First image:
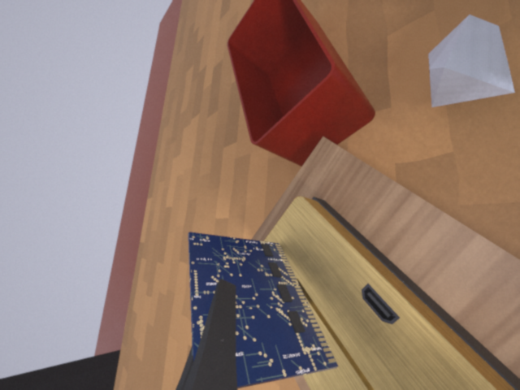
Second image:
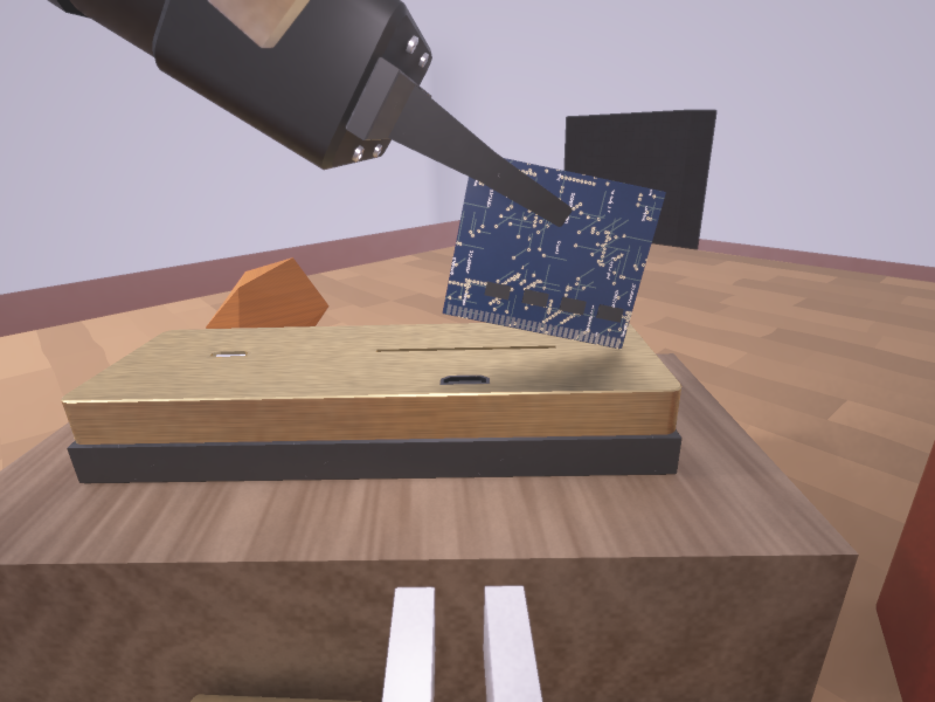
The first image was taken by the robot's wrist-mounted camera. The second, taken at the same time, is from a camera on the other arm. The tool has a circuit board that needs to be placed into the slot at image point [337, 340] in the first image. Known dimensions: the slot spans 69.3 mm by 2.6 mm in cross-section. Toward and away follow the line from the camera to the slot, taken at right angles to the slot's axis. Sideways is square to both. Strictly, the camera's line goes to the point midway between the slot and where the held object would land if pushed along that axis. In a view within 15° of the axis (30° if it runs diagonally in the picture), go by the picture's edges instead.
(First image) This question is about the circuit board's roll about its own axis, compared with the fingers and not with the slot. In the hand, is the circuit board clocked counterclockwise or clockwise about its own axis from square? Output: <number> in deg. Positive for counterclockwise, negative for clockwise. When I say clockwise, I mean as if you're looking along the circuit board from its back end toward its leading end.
-1
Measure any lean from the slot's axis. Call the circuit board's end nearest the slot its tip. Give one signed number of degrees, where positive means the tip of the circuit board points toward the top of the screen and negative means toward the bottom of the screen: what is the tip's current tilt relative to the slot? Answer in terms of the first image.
-9
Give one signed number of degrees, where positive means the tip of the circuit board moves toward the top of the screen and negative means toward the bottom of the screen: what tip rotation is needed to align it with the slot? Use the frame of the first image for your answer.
9
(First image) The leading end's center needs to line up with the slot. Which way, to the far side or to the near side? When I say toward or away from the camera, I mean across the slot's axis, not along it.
Near side
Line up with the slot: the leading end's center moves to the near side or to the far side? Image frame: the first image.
Near side
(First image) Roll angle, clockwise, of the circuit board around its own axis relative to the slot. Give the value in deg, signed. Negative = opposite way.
1
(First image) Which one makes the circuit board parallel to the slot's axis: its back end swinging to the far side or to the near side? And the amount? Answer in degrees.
12° to the near side
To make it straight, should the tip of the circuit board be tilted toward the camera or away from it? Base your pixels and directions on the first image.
The tip should be tilted 12° away from the camera.
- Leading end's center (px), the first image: (301, 291)
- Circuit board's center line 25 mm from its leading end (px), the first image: (260, 291)
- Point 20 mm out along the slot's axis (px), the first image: (314, 352)
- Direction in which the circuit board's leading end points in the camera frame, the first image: [0.87, 0.20, 0.45]
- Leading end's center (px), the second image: (532, 331)
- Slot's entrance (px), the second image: (465, 348)
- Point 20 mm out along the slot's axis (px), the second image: (464, 298)
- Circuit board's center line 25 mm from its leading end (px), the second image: (547, 265)
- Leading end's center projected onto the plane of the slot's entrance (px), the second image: (531, 351)
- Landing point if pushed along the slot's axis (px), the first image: (310, 290)
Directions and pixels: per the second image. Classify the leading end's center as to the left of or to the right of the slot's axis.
Right
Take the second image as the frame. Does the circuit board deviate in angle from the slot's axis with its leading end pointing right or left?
Left
